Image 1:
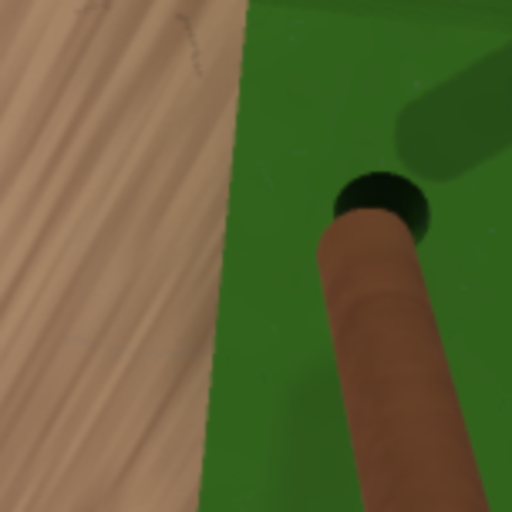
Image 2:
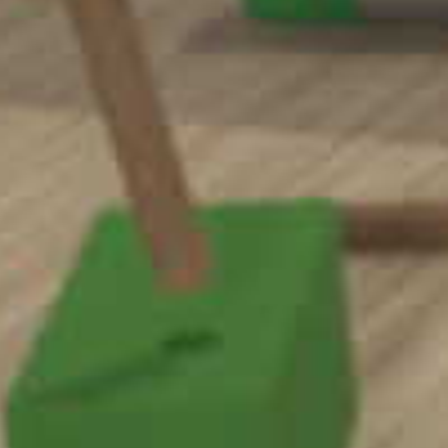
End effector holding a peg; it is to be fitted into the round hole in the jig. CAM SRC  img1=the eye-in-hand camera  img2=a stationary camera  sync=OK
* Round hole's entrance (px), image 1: (381, 215)
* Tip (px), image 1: (365, 250)
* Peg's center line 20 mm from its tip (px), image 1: (397, 385)
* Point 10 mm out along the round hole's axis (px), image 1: (376, 270)
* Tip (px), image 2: (187, 282)
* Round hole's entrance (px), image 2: (189, 342)
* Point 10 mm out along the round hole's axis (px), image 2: (182, 281)
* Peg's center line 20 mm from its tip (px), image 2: (148, 161)
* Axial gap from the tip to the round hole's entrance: 11 mm
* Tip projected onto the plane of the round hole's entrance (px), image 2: (195, 348)
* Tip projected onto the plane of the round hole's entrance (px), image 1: (371, 192)
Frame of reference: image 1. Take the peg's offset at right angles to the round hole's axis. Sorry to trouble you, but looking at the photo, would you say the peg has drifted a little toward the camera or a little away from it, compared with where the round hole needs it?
toward
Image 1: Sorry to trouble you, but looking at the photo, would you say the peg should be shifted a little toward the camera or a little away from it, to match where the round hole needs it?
away
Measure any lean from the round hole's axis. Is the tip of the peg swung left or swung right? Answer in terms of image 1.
It's swung left.
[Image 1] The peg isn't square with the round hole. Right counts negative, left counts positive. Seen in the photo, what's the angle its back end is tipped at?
-11°
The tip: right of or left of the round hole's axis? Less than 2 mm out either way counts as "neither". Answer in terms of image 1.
neither
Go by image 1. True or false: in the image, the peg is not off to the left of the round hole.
False
